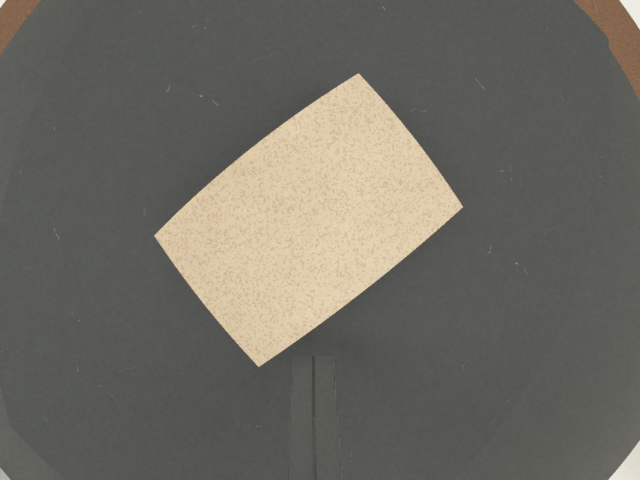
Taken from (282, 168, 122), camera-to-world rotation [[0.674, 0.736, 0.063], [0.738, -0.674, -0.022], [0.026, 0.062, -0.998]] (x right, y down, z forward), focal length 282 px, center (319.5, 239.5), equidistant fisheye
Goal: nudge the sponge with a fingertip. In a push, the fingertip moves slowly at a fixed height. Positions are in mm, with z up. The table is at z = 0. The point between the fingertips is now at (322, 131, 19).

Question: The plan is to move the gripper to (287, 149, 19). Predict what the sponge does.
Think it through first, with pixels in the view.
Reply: The push goes from (313, 361) to (285, 268).
In the view, it goes mostly up.
The center of mass is at (307, 219).
The push's line passes left of the center of mass.
Pushing up, left of the center of mass, turns it clockwise.
Answer: It slides, and turns clockwise by about 20° (seen from above).
